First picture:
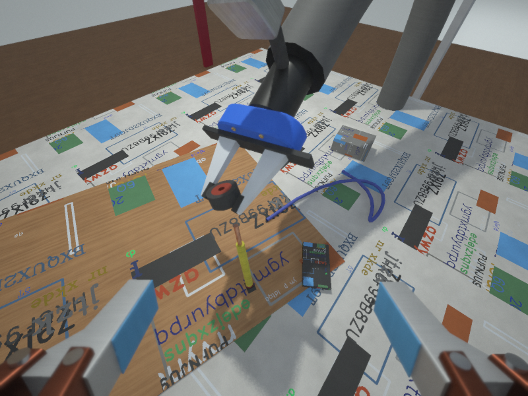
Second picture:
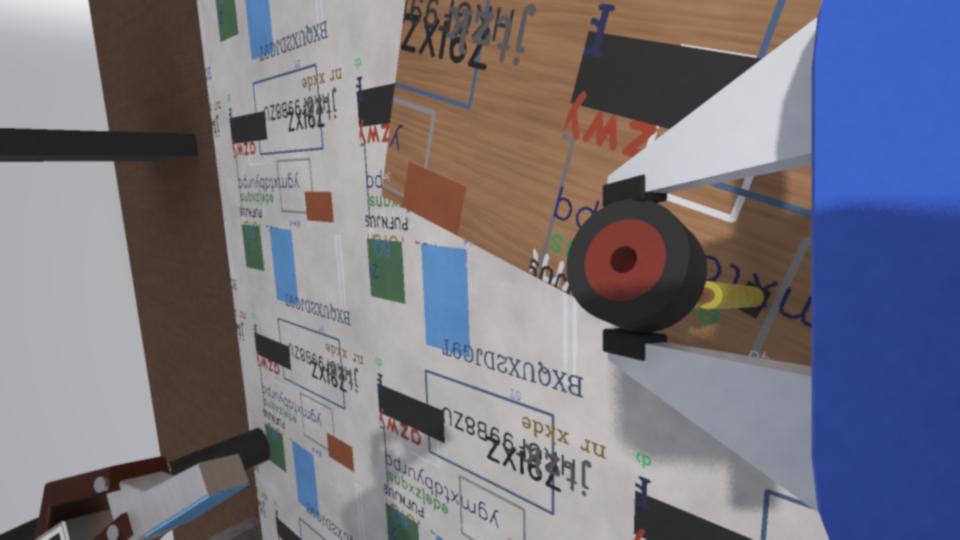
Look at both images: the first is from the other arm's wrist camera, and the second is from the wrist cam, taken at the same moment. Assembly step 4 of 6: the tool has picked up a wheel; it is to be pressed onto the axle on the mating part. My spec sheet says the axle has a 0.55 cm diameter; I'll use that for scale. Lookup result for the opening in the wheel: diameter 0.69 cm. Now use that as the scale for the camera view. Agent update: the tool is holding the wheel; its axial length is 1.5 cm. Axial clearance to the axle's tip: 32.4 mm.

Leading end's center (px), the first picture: (226, 201)
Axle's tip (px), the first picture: (235, 225)
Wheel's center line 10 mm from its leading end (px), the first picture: (223, 193)
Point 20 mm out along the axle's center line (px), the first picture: (232, 212)
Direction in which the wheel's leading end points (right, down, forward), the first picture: [0.26, 0.81, 0.52]
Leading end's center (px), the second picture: (646, 274)
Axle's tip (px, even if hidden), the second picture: (682, 294)
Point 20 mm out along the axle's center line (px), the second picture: (661, 293)
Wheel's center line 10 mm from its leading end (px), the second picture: (632, 265)
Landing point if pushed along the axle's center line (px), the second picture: (682, 279)
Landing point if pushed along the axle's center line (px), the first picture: (232, 223)

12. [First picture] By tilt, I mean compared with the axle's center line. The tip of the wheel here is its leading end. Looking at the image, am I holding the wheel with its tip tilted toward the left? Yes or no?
No

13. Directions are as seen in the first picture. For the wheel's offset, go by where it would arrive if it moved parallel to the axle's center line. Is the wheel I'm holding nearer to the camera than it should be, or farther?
It's farther than it should be.

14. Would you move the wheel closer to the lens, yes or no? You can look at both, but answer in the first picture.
Yes

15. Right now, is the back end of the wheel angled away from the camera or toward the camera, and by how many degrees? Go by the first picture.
Away from the camera, 8 degrees

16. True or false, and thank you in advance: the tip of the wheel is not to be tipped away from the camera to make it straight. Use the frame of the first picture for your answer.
False

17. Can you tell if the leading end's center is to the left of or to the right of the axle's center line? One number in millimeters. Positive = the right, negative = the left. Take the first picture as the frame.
-3.1

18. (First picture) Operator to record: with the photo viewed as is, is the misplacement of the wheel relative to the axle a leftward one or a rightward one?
Leftward
